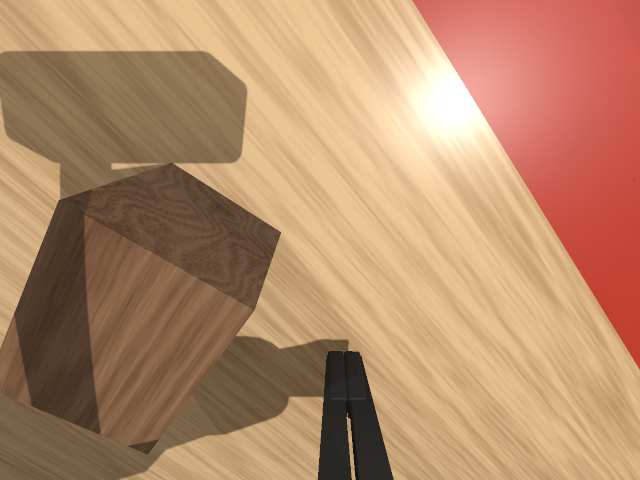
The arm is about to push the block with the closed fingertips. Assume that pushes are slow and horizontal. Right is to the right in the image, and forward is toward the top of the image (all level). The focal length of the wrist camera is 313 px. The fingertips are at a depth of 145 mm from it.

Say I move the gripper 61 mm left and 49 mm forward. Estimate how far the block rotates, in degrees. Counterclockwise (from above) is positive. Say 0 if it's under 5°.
14
